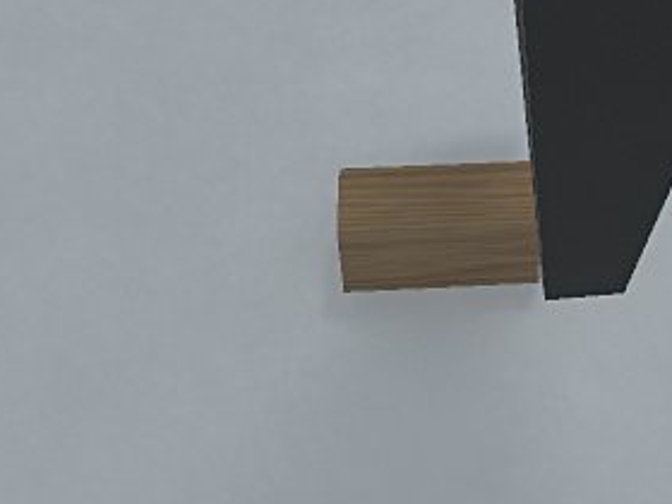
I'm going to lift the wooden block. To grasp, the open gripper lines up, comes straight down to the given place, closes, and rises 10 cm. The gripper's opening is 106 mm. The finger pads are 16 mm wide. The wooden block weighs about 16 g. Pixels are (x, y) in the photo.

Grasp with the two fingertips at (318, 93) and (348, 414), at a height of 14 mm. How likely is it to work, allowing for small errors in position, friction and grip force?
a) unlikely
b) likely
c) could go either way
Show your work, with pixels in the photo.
Way in: clear.
The fingers overlap it by 11 mm from their tips.
Width at the pads: 20 mm
Once gripped, the pads press on it head-on.
Weight: about 16 g
Center of mass: (439, 226), 24 mm horizontally from the middle of where it's gripped
The pads can hold that.
Answer: b
